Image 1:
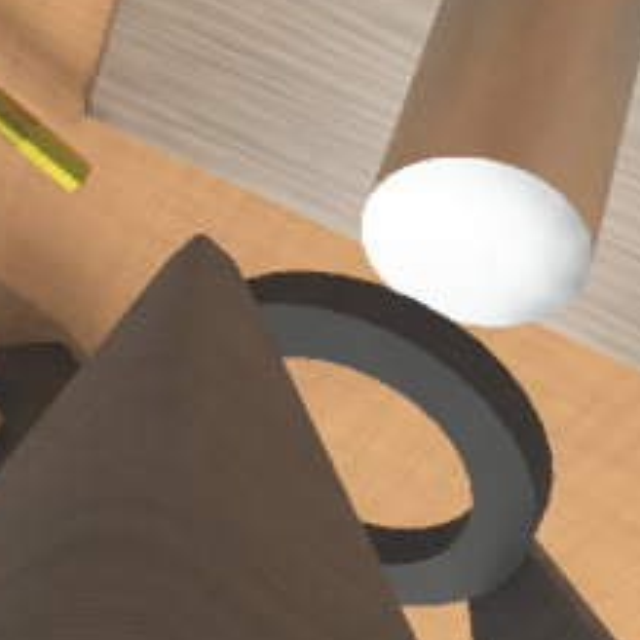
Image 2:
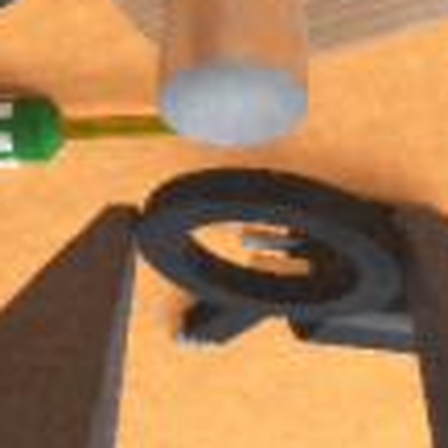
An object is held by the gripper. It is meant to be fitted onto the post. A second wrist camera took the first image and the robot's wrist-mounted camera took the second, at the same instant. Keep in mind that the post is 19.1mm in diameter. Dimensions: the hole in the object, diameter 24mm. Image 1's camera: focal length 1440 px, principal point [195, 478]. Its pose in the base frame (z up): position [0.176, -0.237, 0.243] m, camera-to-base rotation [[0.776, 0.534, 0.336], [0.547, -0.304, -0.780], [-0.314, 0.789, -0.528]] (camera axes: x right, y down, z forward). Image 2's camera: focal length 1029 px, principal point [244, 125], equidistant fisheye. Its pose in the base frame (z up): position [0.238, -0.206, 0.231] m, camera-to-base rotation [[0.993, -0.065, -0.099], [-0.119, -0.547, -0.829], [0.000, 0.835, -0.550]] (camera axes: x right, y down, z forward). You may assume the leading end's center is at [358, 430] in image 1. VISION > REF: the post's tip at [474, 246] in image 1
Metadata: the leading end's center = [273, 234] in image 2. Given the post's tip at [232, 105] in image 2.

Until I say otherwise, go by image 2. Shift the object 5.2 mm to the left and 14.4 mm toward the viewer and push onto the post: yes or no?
No. Swing the object's tail end 10° to the right, pivoting on its leading end. Then make that move, and guide it straight on.
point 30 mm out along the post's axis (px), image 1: [385, 541]
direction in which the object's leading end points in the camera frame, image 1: [0.45, -0.68, 0.58]
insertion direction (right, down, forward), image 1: [0.31, -0.79, 0.53]
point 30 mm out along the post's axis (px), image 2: [231, 329]
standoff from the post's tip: 10.8 mm
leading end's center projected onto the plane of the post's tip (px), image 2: [272, 164]
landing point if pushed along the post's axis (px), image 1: [388, 339]
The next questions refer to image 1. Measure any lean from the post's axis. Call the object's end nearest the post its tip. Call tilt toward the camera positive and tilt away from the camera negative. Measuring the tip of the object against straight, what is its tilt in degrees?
-5°
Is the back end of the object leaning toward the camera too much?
Yes
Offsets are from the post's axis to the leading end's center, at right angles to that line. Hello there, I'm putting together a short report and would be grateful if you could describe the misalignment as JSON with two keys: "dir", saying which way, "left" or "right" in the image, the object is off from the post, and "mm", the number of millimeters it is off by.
{"dir": "left", "mm": 4.6}
